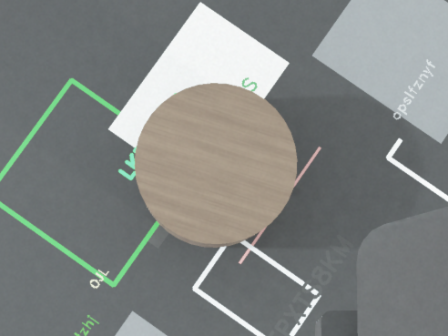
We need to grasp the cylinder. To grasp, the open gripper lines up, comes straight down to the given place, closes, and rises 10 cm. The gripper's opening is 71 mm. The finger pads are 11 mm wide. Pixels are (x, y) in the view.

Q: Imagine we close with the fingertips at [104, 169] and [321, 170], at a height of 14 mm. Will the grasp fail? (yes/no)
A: no
